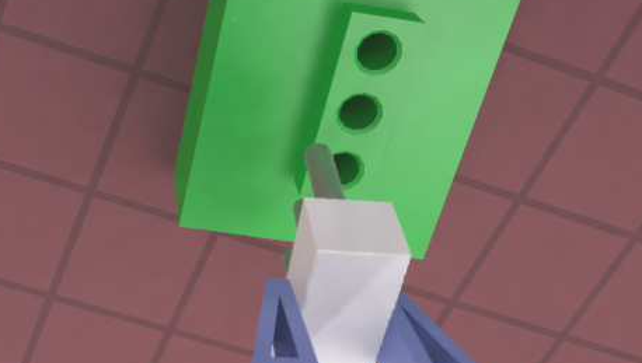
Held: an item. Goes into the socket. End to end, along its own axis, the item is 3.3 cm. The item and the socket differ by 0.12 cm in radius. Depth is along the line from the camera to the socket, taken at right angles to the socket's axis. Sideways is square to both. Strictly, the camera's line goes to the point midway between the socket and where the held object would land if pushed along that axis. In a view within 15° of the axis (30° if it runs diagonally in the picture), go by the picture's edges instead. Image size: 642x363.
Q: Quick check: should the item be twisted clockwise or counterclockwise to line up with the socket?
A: clockwise

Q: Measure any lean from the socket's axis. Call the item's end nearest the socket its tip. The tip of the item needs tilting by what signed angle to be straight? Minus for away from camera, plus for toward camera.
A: -7°

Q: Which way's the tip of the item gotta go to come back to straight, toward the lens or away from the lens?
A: Away

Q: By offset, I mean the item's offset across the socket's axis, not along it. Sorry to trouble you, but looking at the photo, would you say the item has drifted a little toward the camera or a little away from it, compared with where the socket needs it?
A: away

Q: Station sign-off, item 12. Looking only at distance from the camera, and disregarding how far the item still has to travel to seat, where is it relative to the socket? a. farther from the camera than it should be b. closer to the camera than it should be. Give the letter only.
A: a

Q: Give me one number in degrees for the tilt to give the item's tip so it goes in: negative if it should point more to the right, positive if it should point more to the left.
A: +6°

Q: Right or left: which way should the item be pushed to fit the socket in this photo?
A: It should be pushed to the right.
